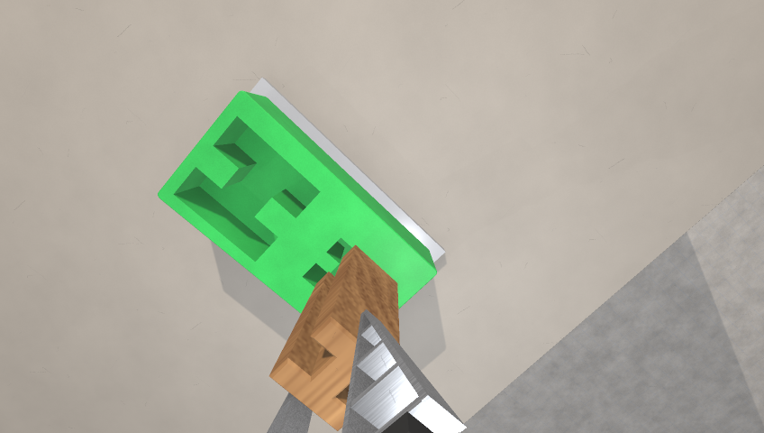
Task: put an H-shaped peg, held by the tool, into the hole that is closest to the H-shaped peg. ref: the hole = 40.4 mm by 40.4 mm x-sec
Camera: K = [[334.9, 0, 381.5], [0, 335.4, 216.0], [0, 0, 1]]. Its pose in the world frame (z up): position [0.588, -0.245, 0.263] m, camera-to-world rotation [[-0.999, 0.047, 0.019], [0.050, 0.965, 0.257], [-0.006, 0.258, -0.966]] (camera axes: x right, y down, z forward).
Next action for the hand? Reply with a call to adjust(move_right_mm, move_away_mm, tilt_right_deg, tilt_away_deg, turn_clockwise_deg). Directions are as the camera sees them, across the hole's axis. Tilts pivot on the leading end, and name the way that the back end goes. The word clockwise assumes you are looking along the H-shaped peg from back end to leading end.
adjust(-10.4, 4.3, 2, 1, 0)

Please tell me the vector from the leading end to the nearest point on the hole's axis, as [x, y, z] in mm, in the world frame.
[11.2, 1.2, 0.0]

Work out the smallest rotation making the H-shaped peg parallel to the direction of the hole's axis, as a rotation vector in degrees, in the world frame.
[-2, -1, 0]
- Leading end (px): [357, 282]
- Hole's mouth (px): [342, 276]
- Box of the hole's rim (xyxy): [306, 238, 379, 311]
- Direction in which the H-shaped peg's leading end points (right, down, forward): [0.03, -0.23, 0.97]
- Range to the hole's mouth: 24.0 cm
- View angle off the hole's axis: 26°
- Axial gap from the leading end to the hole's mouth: 13.5 mm
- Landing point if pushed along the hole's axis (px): [358, 273]
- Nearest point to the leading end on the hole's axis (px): [340, 285]
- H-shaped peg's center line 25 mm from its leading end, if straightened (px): [353, 301]
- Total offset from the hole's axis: 11.3 mm
